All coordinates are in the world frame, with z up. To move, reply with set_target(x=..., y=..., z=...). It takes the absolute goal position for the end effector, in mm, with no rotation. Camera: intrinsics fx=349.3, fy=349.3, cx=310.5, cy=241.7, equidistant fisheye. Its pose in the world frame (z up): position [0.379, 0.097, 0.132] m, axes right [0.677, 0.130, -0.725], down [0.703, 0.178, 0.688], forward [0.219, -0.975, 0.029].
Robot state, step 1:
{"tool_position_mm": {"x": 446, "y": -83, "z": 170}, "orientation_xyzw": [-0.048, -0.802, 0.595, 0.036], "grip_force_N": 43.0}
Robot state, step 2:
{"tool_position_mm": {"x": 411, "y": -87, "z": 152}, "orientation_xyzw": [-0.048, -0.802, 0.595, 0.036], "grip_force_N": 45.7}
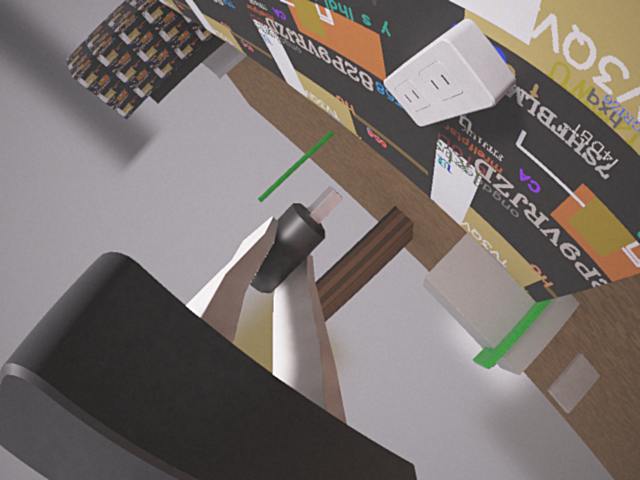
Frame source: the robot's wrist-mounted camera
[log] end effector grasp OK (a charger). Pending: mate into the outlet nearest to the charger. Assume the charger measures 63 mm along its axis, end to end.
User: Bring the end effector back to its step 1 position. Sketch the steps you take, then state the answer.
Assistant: Now at {"x": 411, "y": -87, "z": 152}
Move by {"x": 35, "y": 4, "z": 18}
x: 411 + 35 = 446
y: -87 + 4 = -83
z: 152 + 18 = 170
Final answer: set_target(x=446, y=-83, z=170)
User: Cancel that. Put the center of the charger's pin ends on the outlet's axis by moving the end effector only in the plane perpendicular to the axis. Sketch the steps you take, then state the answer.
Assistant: Now at {"x": 411, "y": -87, "z": 152}
Move by {"x": -5, "y": -1, "z": 0}
x: 411 - 5 = 406
y: -87 - 1 = -88
z: 152 + 0 = 152
Final answer: set_target(x=406, y=-88, z=152)
